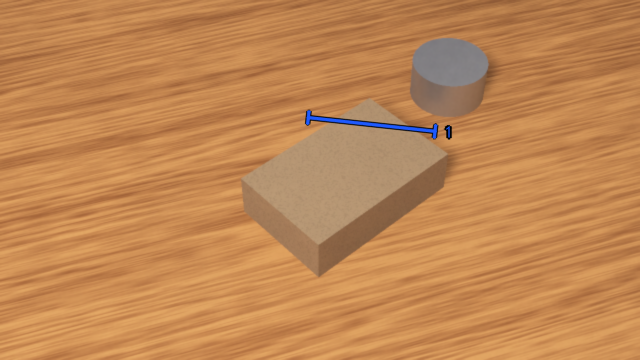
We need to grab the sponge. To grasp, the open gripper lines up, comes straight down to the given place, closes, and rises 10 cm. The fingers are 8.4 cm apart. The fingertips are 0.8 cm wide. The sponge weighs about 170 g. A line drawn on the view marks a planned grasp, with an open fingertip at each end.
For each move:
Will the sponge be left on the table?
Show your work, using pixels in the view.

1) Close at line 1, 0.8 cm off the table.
Open fingertips: (308, 117) and (435, 131)
Way in: clear.
The fingers overlap it by 2.1 cm from their tips.
They meet a corner or a slope.
That's too steep for friction to hold.
Answer: Yes
